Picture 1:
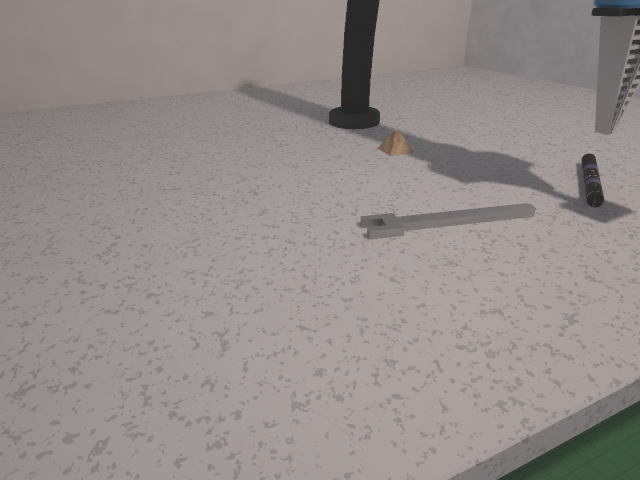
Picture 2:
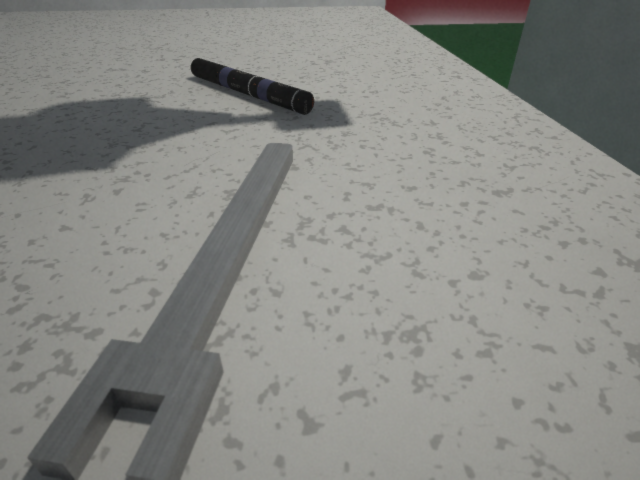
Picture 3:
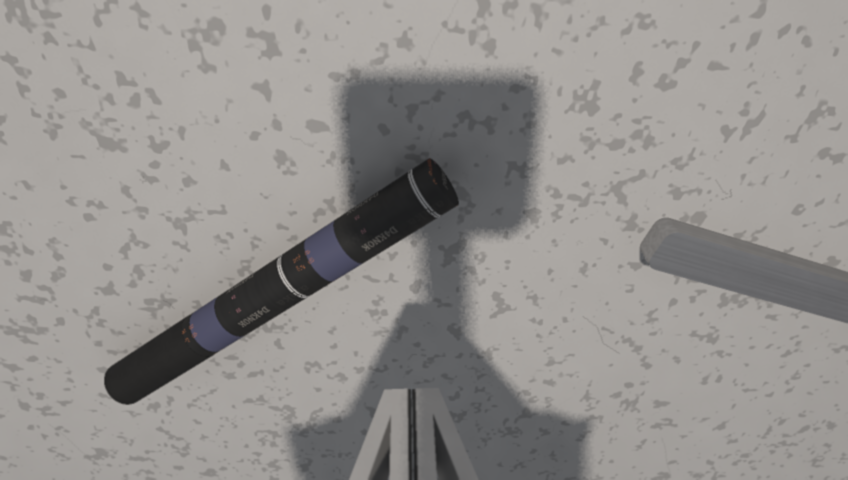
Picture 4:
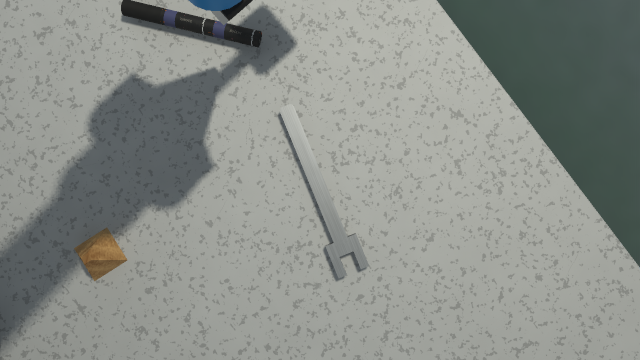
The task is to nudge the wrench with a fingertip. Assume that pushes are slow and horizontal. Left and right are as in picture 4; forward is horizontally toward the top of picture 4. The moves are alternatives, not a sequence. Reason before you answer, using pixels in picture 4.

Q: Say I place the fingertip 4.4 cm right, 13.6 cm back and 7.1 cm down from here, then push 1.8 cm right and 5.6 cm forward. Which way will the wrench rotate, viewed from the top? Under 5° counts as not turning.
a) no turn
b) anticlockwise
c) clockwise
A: Center of mass: (322, 196)
Path: (283, 177) to (301, 122)
Looking along the push, its line passes 4.3 cm left of the center of mass.
Pushing on the left turns it clockwise.
Answer: c

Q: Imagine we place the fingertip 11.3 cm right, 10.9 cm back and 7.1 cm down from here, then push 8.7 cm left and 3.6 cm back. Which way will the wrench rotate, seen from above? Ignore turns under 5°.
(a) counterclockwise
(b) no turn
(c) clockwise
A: Center of mass: (322, 196)
Path: (351, 151) to (266, 186)
Looking along the push, its line passes 3.1 cm right of the center of mass.
Pushing on the right turns it counterclockwise.
Answer: a

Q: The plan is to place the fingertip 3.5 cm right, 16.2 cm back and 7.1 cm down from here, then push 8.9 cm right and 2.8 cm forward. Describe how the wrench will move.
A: Center of mass: (322, 196)
Path: (274, 203) to (362, 175)
Looking along the push, its line passes 0.8 cm left of the center of mass.
Pushing on the left turns it clockwise.
Answer: It slides, and turns clockwise by about 35° (seen from above).

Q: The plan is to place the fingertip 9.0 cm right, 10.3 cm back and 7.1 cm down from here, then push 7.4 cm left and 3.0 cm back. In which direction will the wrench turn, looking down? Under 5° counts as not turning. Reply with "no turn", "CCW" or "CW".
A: Center of mass: (322, 196)
Path: (329, 145) to (256, 175)
Looking along the push, its line passes 4.5 cm right of the center of mass.
Pushing on the right turns it counterclockwise.
Answer: CCW

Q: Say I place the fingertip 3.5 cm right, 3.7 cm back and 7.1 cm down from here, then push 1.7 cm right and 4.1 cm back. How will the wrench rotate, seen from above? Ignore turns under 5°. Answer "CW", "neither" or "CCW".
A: Center of mass: (322, 196)
Path: (274, 80) to (291, 120)
The line of the push goes through the center of mass.
That leaves almost no lever to turn it.
Answer: neither

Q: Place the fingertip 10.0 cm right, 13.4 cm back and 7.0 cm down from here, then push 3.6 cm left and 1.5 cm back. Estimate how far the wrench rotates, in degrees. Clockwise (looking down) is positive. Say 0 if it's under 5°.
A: Center of mass: (322, 196)
Path: (339, 175) to (303, 190)
Looking along the push, its line passes 1.3 cm right of the center of mass.
Pushing on the right turns it counterclockwise.
Answer: -21

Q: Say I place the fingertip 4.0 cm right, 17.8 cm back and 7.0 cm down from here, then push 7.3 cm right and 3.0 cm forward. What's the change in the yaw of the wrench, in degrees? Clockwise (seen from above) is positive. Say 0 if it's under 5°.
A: Center of mass: (322, 196)
Path: (279, 219) to (351, 189)
Looking along the push, its line passes 0.5 cm right of the center of mass.
Pushing on the right turns it counterclockwise.
Answer: -19

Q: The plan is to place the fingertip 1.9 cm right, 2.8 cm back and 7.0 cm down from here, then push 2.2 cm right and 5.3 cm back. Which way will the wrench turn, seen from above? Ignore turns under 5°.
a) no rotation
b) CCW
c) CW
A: Center of mass: (322, 196)
Path: (259, 71) to (281, 124)
Looking along the push, its line passes 1.1 cm right of the center of mass.
The fingertip meets that side 57° from head-on, so it slides along it, and the force ends up near the center of mass.
Answer: a
